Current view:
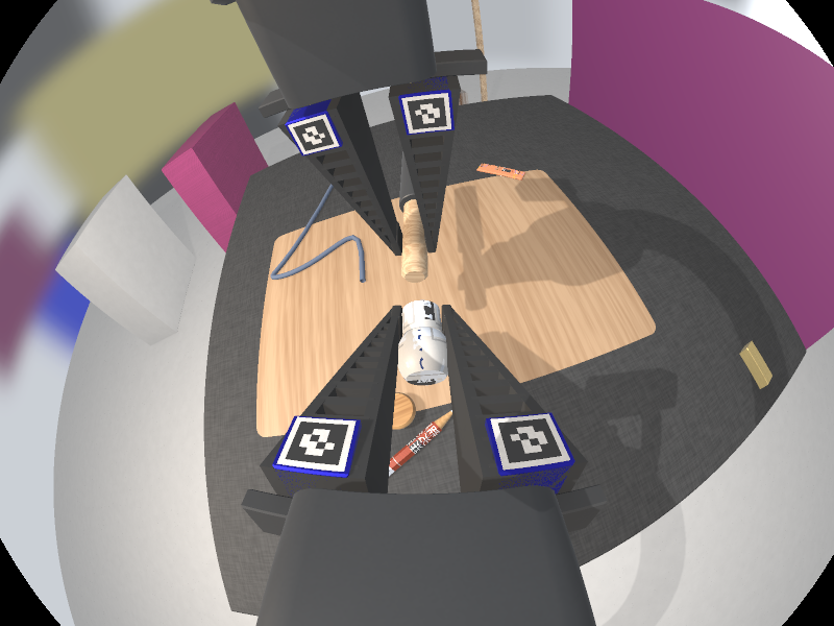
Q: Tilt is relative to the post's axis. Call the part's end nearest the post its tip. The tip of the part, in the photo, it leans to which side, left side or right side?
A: left
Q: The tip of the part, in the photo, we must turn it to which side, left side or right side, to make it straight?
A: right
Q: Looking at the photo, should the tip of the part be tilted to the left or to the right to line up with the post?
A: To the right.
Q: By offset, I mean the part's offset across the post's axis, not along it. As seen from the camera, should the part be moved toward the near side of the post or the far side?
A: far
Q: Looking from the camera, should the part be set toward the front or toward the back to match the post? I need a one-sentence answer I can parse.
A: It should be set toward the back.
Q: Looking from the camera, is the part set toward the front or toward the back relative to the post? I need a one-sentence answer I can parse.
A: It is set toward the front.
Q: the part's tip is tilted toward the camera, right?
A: no
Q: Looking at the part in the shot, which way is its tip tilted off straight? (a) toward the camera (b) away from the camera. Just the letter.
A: b
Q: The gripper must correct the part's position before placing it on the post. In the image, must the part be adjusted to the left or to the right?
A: To the left
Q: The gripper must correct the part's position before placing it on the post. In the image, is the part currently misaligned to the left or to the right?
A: To the right
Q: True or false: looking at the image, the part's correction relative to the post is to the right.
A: False
